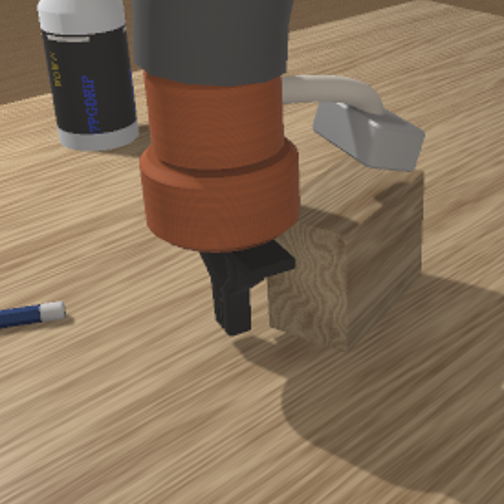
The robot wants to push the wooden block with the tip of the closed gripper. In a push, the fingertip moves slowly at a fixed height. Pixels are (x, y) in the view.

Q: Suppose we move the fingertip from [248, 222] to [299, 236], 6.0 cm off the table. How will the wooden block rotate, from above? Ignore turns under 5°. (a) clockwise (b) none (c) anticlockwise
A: c

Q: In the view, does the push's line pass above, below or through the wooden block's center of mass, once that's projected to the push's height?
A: Below it

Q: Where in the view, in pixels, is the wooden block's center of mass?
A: [348, 247]
